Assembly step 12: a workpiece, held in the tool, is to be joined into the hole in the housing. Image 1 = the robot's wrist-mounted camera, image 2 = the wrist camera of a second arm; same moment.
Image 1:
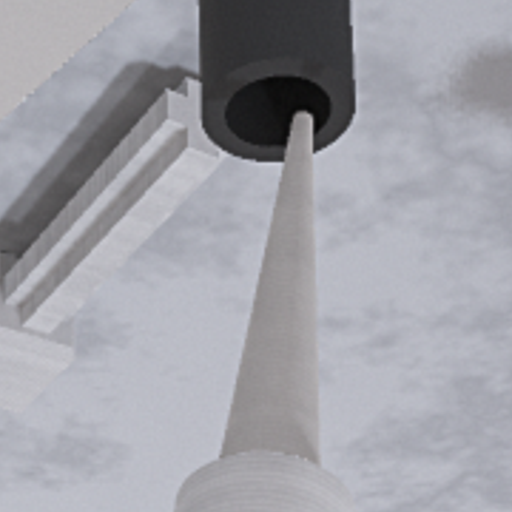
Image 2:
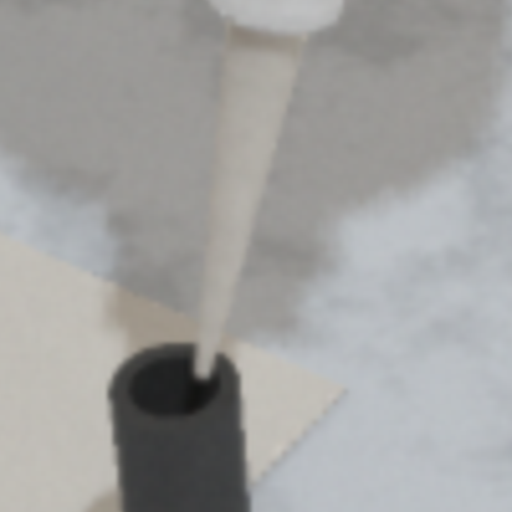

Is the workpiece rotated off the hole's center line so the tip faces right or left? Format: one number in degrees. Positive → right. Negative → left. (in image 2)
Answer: -13

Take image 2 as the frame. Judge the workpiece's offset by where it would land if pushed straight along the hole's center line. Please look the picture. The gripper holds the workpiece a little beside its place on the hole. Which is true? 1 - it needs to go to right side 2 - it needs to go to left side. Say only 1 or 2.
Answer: 2

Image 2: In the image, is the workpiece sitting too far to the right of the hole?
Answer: Yes

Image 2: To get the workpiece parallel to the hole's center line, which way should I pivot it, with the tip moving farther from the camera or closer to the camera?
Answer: farther

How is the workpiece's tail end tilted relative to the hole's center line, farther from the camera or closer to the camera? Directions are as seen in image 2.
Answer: farther

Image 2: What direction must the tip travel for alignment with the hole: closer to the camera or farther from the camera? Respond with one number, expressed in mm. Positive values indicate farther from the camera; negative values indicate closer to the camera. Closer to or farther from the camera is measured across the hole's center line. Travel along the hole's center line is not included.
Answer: 1.9

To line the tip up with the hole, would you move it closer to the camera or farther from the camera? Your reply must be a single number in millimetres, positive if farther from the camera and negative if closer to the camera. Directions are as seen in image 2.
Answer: 1.9
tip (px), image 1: (302, 119)
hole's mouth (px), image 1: (278, 112)
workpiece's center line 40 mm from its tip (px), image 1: (269, 462)
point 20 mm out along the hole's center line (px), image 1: (284, 302)
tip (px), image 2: (202, 371)
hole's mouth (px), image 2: (174, 386)
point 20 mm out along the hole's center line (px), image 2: (160, 242)
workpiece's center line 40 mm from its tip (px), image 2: (264, 42)
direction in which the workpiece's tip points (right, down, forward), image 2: [-0.20, 0.87, 0.45]
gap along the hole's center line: 3.4 mm
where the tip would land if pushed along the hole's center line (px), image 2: (204, 395)
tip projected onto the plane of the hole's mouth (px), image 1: (301, 88)
